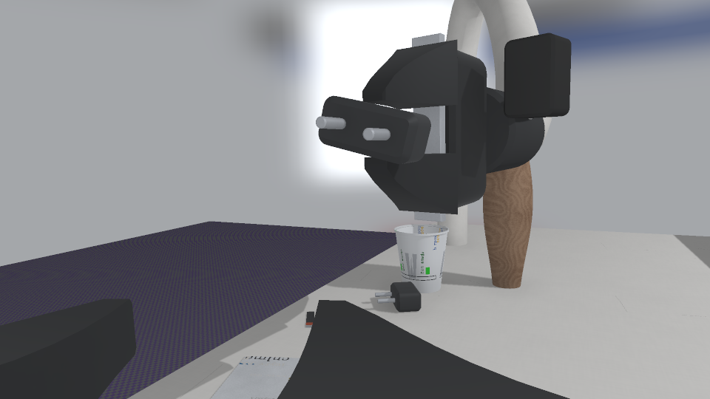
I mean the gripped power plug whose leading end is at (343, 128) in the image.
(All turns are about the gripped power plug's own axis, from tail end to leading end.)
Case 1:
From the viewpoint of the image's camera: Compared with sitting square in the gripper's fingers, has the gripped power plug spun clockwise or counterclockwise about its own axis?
Clockwise

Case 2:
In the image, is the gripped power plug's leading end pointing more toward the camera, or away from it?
Toward

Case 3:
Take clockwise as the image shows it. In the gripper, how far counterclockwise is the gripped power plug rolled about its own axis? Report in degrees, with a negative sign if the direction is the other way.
-15

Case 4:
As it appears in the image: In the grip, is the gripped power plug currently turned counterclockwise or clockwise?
Clockwise
